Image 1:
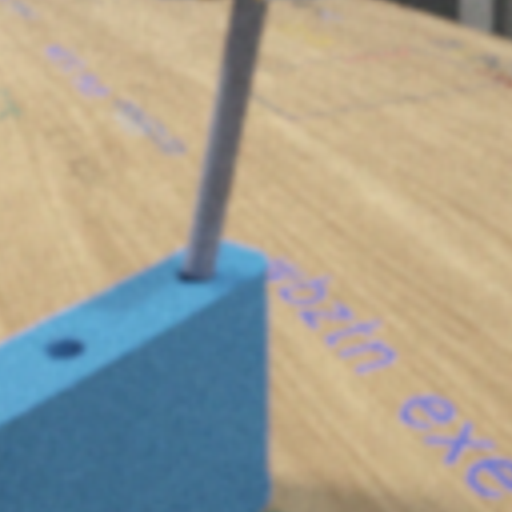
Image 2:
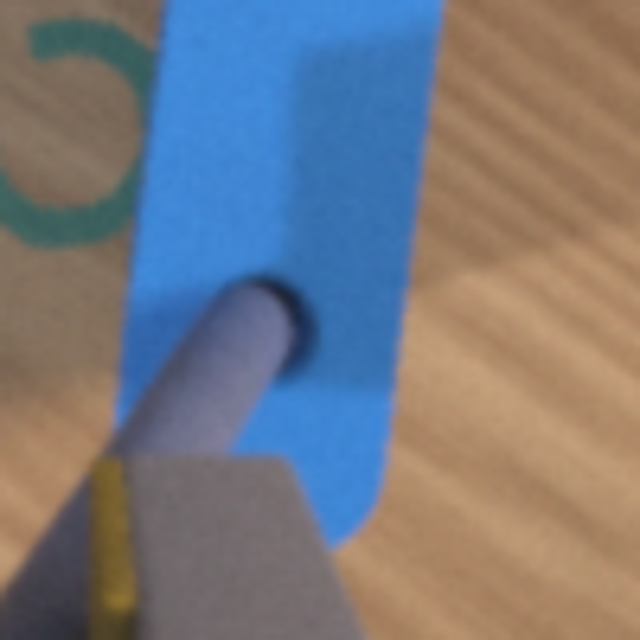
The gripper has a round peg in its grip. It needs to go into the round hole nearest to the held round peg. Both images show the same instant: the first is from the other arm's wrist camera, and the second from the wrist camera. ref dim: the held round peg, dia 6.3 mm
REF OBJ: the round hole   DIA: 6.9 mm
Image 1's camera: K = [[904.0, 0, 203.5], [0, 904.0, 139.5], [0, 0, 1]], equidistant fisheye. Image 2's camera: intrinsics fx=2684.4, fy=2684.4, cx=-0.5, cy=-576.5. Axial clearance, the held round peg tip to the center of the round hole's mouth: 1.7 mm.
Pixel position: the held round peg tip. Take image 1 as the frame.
(199,268)

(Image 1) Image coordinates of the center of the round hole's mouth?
(196,274)

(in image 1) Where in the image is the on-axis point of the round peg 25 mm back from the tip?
(222,149)

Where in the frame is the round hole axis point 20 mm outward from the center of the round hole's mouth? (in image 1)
(190,177)

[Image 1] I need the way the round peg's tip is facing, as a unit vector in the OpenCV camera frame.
[-0.17, 0.90, 0.39]

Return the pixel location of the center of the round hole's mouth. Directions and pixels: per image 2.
(260,331)

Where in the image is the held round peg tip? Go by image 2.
(245,330)

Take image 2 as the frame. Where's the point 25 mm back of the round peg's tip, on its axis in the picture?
(164,454)

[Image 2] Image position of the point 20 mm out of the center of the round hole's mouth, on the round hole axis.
(269,412)

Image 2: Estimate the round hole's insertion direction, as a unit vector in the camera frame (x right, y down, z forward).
[0.07, 0.09, 0.99]

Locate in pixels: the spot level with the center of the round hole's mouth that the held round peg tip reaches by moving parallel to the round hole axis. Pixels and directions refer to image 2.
(244,324)

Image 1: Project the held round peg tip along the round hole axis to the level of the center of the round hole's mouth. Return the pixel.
(199,276)

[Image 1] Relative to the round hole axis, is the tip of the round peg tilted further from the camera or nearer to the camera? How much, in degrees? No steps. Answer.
Further, 5°

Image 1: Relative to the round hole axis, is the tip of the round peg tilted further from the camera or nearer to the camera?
Further

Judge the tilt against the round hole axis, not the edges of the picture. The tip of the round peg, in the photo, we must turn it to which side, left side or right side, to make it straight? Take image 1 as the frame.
right

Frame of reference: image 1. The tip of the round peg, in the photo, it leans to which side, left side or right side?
left

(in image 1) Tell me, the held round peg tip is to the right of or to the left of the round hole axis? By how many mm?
Right, 0.6 mm
